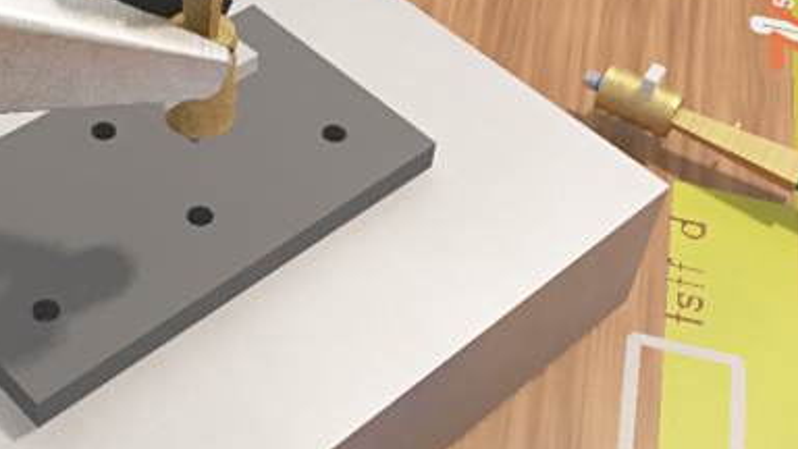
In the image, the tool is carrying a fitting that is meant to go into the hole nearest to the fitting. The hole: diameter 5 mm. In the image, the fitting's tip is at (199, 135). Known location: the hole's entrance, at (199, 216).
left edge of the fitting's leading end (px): (186, 134)
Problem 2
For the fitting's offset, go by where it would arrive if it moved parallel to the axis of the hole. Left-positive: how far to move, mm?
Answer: -1.0 mm
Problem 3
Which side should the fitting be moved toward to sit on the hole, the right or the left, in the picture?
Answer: right
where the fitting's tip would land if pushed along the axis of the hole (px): (193, 230)
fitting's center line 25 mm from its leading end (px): (201, 20)
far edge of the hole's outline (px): (200, 205)
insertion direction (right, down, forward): [-0.09, 0.73, 0.68]
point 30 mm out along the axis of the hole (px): (207, 95)
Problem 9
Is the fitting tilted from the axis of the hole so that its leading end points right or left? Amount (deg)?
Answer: right, 2°
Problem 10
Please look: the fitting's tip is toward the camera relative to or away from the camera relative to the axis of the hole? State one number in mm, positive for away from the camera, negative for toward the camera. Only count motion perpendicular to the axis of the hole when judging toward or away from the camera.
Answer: -3.7
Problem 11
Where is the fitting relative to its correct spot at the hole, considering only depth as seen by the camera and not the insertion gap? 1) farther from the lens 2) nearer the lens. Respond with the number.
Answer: 2
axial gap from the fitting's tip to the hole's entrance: 24.1 mm
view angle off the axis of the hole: 42°
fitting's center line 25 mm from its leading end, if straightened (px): (206, 22)
